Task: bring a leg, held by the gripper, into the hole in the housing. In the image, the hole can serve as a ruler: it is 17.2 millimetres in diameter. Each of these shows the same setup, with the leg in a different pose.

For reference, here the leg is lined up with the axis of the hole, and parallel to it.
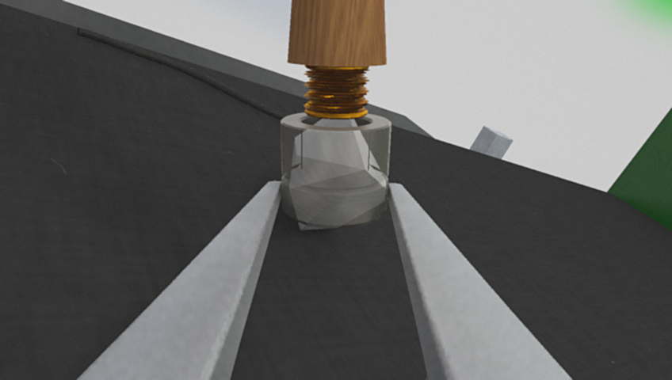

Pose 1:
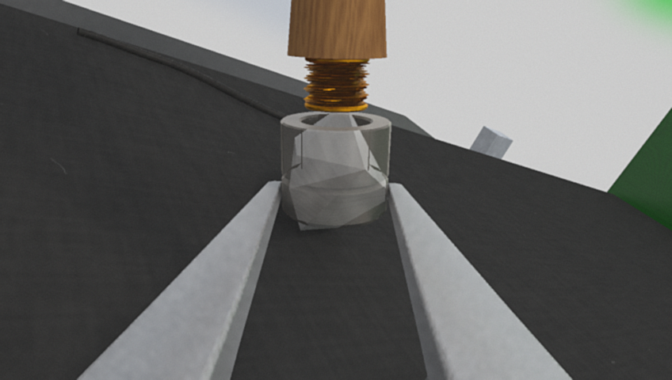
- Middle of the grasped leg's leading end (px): (336, 107)
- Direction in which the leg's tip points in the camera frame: [-0.02, 0.95, 0.32]
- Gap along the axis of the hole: 3.0 mm

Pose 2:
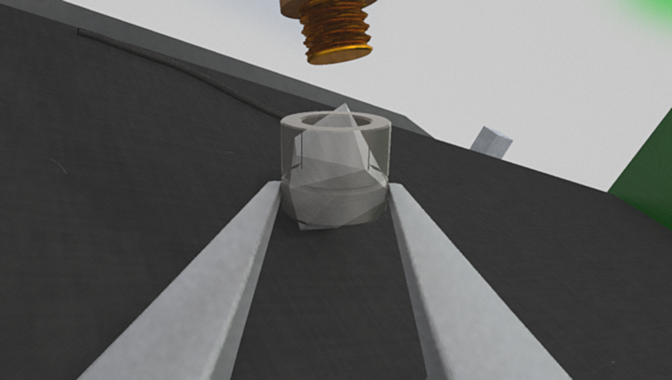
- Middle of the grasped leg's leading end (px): (340, 57)
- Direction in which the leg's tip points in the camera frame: [0.17, 0.98, 0.10]
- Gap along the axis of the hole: 14.9 mm

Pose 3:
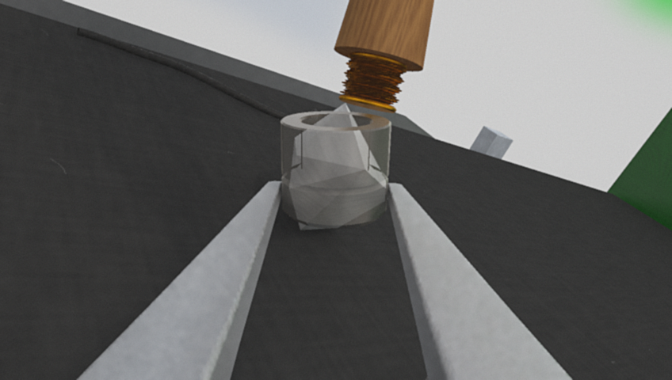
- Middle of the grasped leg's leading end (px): (366, 106)
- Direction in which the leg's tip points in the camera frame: [-0.23, 0.97, 0.12]
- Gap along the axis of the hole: 2.2 mm

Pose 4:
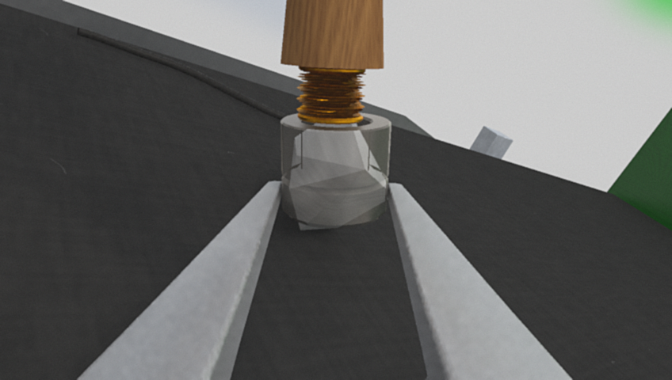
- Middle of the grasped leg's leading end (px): (330, 119)
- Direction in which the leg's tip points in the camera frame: [-0.04, 0.96, 0.29]
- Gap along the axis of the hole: 1.1 mm
